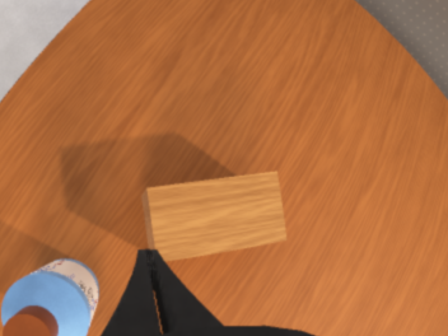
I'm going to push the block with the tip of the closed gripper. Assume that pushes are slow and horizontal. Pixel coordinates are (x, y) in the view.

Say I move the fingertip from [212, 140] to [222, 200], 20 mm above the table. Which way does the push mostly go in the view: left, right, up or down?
down

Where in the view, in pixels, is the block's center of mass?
[209, 216]

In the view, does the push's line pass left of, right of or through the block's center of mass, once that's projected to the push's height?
Right of it

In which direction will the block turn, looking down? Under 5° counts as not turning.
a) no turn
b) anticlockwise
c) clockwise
c
